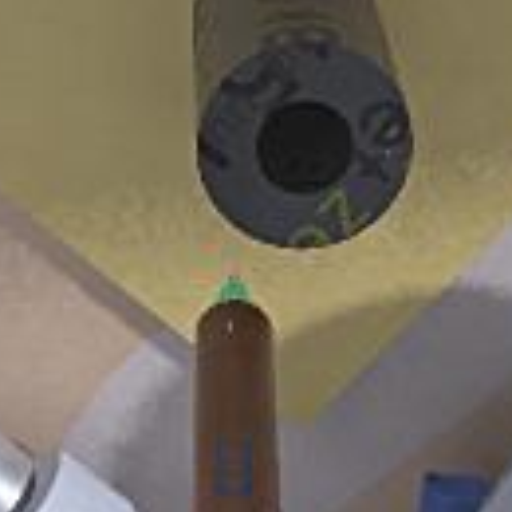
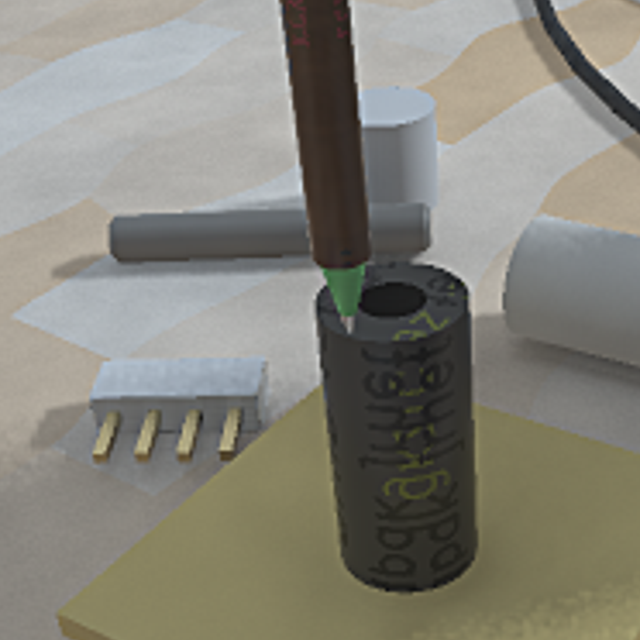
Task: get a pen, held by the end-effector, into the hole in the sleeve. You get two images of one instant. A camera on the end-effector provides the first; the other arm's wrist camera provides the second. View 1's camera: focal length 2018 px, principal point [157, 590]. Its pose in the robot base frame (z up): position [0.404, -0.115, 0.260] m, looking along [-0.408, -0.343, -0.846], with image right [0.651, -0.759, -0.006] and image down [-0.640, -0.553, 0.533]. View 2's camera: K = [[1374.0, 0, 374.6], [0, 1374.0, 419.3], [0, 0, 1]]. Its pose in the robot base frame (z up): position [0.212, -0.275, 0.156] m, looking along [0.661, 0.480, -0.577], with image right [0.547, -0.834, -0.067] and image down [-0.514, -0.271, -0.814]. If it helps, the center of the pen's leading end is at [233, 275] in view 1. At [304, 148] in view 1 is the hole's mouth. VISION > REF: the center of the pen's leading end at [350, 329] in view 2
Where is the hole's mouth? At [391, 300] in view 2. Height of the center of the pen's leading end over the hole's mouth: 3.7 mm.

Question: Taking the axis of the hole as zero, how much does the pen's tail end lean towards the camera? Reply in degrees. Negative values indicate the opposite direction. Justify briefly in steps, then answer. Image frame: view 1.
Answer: If it were straight, the pen would be seen about 23° from end-on
It's seen about 28° from end-on
Its tail end leans 28 - 23 = 5° further from the camera, so its leading end points nearer to the camera
Answer: -5

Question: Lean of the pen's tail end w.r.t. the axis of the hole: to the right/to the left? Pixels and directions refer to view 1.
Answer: Left

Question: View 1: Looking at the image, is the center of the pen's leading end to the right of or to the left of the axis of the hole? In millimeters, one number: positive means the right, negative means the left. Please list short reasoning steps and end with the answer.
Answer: Leading end at [233, 275], hole at [304, 148]
Gap along the axis ≈ 3.7 mm
Pushed straight in, it lands at [232, 262]
Its miss has a component of 83.8 px to the left
Scale that way ≈ 9.27 px/mm
Offset = 83.8 / 9.27 = 9.0 mm
Answer: -9.0

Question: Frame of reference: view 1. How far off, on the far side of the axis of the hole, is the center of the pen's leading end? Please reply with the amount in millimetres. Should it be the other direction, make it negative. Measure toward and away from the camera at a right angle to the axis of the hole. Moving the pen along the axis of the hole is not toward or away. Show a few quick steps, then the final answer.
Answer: View 1: leading end at [233, 275], hole at [304, 148]
View 2: leading end at [350, 329], hole at [391, 300]
Let g be the gap along the axis, d the offset away from view 1's camera, and s the offset to the right in view 1
s ≈ -9.0 mm
In view 1 it looks 12.0 mm out along the axis: 0.34 g + 0.94 d + 0.06 s = 12.0
In view 2 it looks -3.7 mm out along the axis: 0.86 g - 0.49 d + 0.12 s = -3.7
Solving: g = 3.8 mm, d = 12.0 mm
Answer: 12.0
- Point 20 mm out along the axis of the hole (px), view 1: [316, 219]
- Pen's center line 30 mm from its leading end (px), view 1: [235, 424]
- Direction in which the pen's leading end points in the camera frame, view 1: [0.03, -0.60, 0.80]
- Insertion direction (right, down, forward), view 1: [0.01, -0.53, 0.85]
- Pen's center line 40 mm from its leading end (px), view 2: [321, 61]
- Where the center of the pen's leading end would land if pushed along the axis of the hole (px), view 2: [352, 352]

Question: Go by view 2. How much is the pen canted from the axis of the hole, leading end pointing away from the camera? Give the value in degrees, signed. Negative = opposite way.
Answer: 5

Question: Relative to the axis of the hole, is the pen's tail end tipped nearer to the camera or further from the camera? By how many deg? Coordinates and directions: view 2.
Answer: Nearer, 5°
